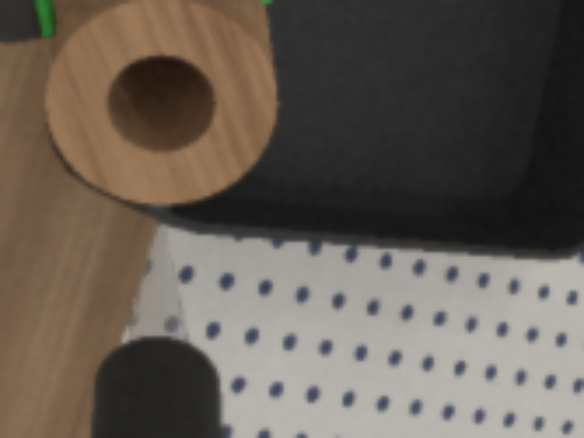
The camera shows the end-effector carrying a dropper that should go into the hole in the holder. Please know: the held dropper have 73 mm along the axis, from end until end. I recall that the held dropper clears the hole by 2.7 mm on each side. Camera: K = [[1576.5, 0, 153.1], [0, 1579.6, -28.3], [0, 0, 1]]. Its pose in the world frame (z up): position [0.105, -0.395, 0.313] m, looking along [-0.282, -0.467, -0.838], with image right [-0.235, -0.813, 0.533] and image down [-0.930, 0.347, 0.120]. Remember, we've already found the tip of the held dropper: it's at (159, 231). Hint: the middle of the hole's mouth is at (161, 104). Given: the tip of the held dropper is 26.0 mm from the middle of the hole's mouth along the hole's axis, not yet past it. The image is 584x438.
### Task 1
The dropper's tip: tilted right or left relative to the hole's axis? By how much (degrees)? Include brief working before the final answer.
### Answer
Tip at (159, 231)
20 mm back along its center line: (157, 361)
If it were straight, that would be at (157, 361)
The difference has a component of 0.0 px left
At about 11.97 px/mm, that's 0.0 / 11.97 = 0.0 mm
Its rear end leans asin(0.0 / 20) = 0° that way
Final answer: 0 degrees
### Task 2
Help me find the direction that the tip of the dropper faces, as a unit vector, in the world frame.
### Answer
[0.10, -0.57, -0.81]
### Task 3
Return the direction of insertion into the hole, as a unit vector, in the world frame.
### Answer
[0.10, -0.57, -0.81]
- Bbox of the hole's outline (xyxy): [106, 55, 215, 152]
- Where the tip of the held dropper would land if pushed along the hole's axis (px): (161, 104)
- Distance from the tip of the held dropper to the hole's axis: 0.0 mm
